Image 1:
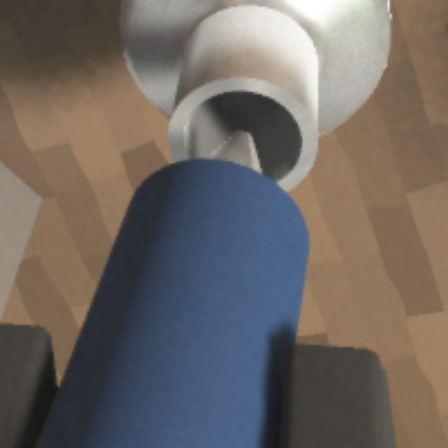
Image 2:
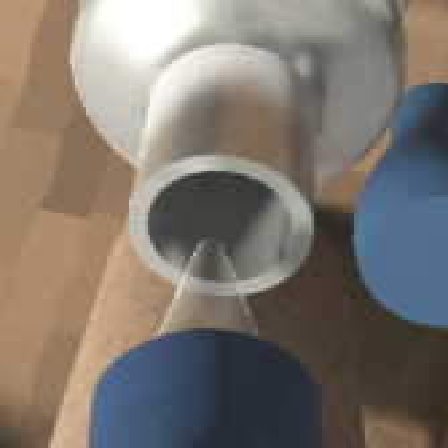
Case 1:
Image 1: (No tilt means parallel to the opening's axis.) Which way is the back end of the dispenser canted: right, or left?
It's canted left.
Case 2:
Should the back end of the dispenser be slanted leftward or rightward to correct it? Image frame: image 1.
It should be slanted rightward.
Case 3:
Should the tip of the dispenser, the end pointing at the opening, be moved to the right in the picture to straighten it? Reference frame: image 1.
No
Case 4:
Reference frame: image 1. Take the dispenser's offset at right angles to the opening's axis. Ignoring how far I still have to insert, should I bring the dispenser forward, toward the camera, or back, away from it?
I should bring it back.
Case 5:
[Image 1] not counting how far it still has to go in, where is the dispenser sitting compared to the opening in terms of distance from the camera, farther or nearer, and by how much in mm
nearer, 1 mm
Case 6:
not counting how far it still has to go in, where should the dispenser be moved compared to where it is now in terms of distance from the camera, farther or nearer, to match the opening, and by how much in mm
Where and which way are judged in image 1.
farther, 1 mm
